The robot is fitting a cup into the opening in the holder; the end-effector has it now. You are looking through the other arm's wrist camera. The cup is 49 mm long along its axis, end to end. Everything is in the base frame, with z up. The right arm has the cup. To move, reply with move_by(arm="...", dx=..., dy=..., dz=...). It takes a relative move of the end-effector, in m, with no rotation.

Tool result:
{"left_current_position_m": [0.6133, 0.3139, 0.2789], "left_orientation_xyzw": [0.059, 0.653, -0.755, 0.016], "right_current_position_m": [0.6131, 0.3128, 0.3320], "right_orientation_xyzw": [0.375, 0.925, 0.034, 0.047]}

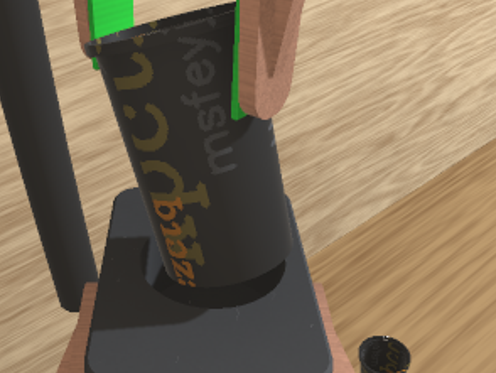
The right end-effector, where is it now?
[0.6131, 0.3128, 0.3320]
